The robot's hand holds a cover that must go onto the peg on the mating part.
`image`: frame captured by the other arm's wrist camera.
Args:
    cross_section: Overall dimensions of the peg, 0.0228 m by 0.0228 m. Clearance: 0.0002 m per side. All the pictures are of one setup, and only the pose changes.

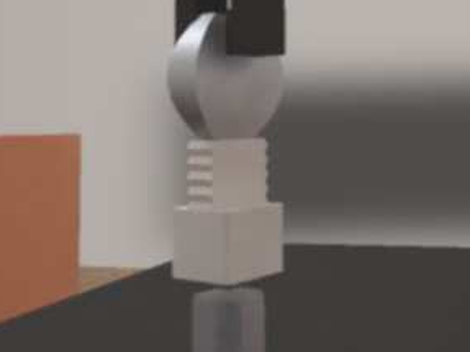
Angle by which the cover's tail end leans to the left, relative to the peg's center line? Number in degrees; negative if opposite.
0
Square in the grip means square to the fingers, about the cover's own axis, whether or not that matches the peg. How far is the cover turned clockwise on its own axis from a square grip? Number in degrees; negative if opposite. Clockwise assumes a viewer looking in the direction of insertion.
0
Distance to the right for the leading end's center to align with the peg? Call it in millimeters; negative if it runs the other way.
0.0
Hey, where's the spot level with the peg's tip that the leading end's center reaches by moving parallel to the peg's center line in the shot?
(228, 295)
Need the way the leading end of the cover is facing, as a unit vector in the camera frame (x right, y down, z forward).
[0.02, 1.00, -0.09]

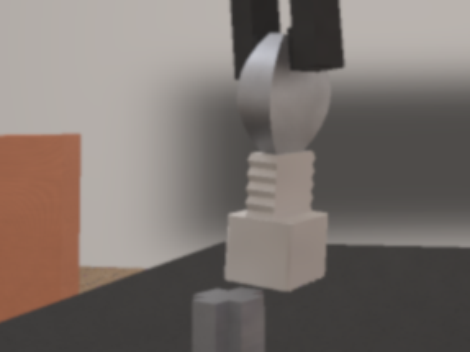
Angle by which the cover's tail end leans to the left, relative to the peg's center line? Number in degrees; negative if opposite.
-4
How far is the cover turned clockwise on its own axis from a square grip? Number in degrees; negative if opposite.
-10
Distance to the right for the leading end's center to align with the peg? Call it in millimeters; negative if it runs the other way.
-16.4
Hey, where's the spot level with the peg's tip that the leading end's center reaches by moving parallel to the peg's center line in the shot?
(275, 282)
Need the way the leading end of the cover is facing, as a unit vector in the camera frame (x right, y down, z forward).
[-0.05, 1.00, -0.04]

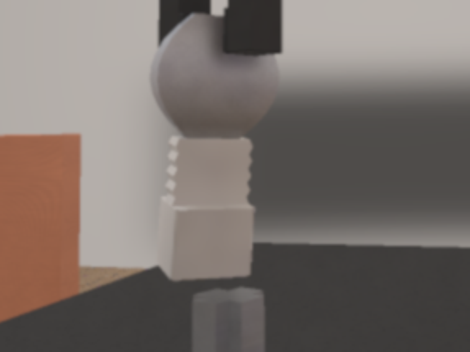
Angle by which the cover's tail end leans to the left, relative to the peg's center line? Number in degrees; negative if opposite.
-4
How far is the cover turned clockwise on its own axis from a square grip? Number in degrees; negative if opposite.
+29
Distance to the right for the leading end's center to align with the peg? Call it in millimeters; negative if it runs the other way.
+8.9
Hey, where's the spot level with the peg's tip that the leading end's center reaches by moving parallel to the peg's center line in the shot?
(202, 291)
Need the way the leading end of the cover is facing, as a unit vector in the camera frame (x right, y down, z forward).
[-0.06, 1.00, -0.04]

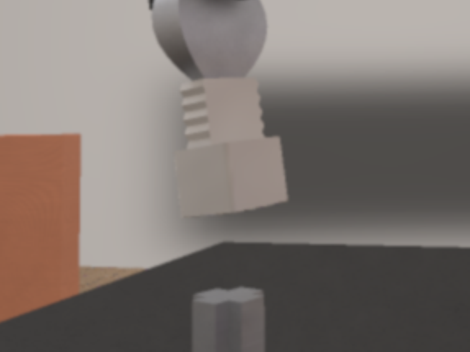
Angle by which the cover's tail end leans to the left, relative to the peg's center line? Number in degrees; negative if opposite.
+7
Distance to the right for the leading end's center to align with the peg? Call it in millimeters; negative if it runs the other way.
-2.3
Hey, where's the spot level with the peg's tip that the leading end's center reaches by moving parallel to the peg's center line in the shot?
(235, 292)
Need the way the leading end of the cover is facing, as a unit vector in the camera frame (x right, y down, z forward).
[0.15, 0.98, -0.12]

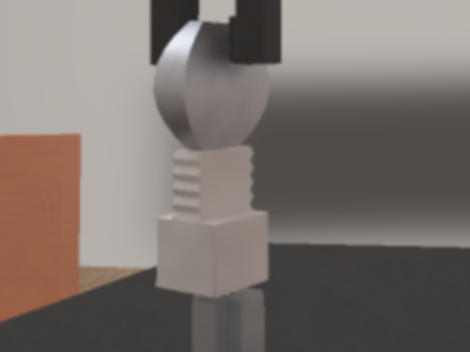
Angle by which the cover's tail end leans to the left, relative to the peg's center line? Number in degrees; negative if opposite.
-1
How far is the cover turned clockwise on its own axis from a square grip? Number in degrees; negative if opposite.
+18
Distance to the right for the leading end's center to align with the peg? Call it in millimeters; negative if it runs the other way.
+5.2
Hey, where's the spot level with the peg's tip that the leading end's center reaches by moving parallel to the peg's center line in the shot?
(213, 296)
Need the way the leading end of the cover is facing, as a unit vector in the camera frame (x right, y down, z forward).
[0.00, 1.00, -0.04]

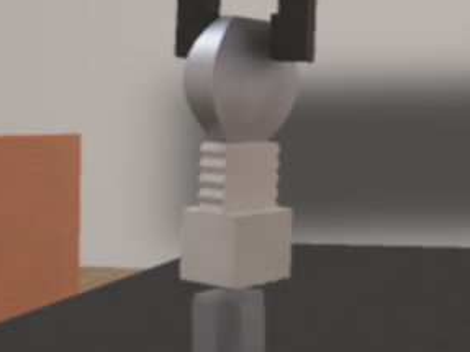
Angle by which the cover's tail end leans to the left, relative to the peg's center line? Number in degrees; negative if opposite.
-3
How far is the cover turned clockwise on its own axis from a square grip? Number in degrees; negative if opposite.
+29
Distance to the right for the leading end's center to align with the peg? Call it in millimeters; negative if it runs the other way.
-2.3
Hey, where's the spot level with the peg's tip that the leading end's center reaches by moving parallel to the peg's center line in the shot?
(235, 295)
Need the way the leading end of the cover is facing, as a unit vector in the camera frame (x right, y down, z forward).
[-0.03, 1.00, -0.08]

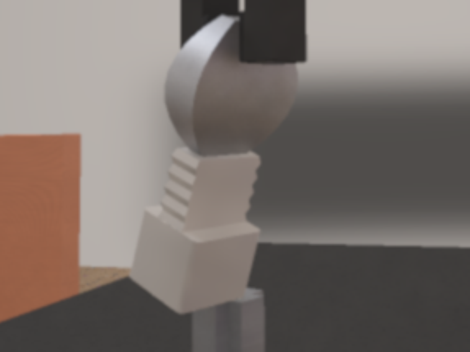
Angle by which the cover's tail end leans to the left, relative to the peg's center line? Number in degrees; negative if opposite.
-13
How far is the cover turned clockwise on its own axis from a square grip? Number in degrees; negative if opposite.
0
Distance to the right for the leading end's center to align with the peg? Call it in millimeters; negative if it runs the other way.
+13.4
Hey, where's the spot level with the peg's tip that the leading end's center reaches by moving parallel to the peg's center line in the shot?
(187, 306)
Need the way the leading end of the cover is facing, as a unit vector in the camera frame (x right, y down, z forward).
[-0.25, 0.96, 0.11]

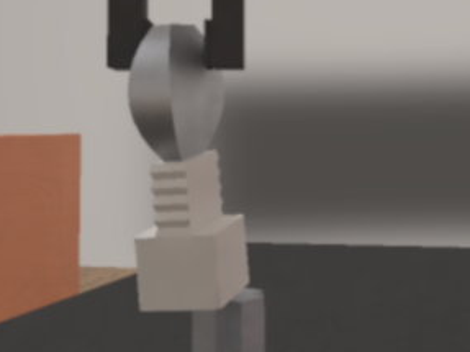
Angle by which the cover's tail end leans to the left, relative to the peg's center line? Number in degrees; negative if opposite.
+5
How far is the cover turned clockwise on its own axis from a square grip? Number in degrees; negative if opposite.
+20
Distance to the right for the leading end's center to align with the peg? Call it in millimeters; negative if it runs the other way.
+10.4
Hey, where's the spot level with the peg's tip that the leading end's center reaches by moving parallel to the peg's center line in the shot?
(196, 304)
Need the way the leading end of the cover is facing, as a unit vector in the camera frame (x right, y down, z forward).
[0.08, 1.00, 0.01]
